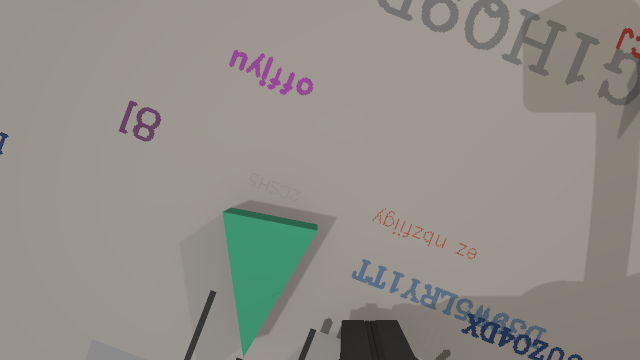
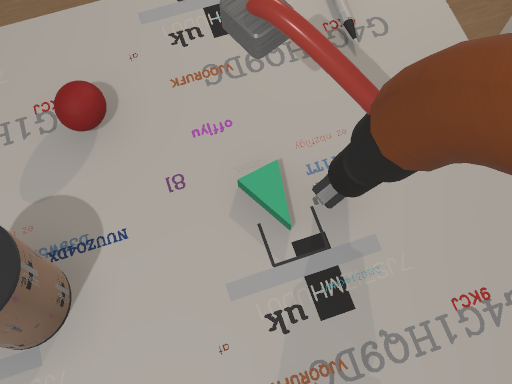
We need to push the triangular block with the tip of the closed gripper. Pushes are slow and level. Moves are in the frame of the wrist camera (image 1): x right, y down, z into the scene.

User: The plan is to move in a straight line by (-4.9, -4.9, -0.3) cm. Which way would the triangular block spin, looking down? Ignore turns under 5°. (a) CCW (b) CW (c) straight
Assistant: a

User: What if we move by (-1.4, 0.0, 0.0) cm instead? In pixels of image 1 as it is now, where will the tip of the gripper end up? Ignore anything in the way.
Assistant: (336, 336)

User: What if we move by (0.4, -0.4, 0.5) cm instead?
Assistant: (376, 323)

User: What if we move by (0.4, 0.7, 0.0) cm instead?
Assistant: (378, 351)
